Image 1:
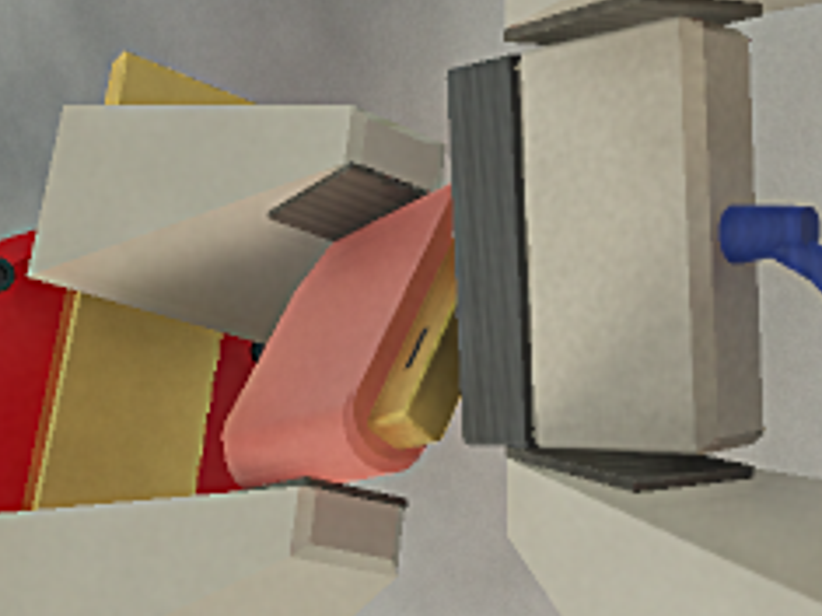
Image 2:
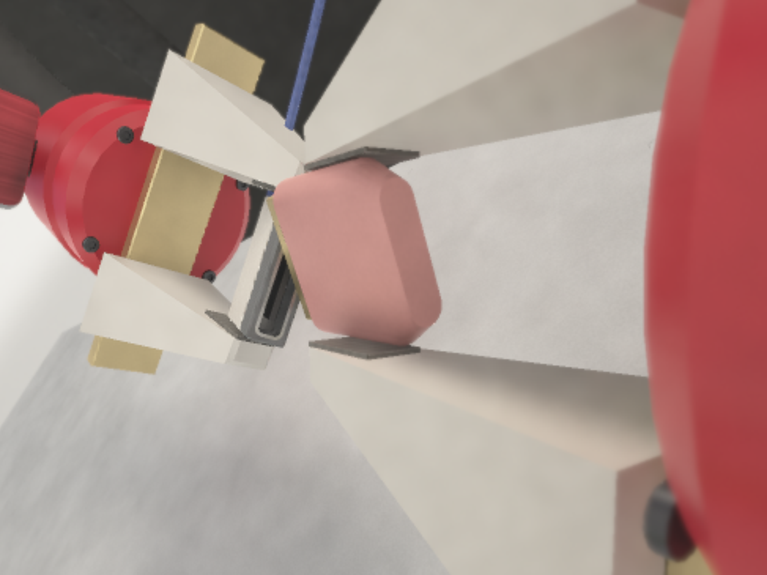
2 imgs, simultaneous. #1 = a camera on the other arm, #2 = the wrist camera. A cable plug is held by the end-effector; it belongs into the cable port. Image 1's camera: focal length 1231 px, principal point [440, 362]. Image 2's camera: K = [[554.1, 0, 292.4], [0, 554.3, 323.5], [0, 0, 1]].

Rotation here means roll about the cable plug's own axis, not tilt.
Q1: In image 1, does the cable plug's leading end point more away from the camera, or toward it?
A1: toward

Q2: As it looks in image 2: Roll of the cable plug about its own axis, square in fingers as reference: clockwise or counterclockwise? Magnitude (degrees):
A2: counterclockwise, 19.5 deg

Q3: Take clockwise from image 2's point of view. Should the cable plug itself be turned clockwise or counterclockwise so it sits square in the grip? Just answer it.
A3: clockwise

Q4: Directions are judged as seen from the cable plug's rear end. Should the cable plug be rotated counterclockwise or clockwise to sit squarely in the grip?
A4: clockwise
